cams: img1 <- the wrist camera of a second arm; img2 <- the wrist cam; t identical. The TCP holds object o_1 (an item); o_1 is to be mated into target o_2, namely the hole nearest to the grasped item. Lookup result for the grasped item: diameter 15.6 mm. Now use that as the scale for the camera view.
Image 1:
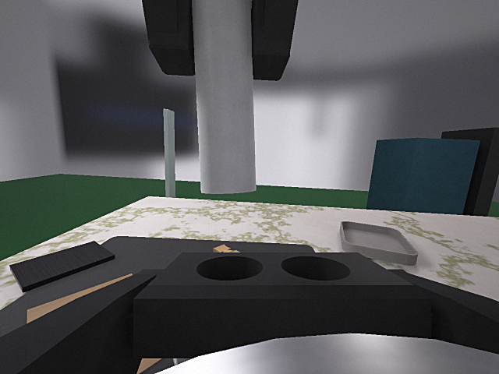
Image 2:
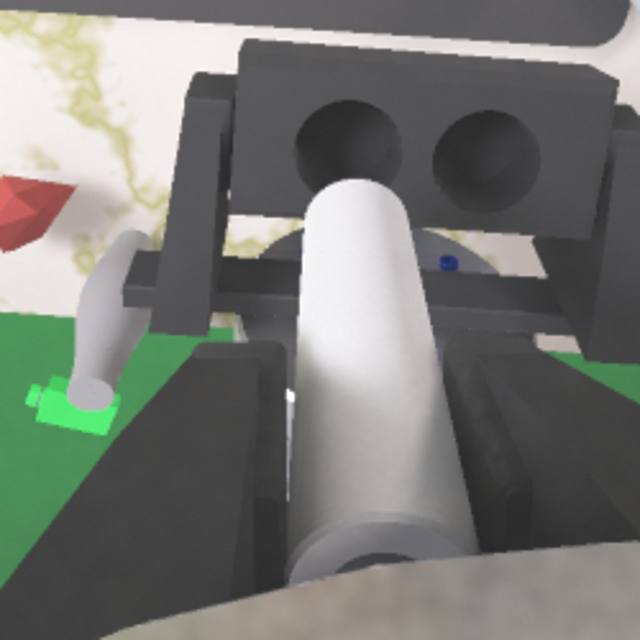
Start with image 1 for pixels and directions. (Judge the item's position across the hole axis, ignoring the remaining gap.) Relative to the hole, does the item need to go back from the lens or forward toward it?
Back from the lens, 4 mm.
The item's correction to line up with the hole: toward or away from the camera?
Away
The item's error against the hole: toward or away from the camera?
Toward
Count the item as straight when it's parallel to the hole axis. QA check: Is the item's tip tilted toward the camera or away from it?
The tip is tilted 5° away from the camera.
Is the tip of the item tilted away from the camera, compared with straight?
Yes
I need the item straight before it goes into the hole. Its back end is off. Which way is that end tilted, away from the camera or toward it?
Toward the camera.
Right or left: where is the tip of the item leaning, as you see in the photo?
right
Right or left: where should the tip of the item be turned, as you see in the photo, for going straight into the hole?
left
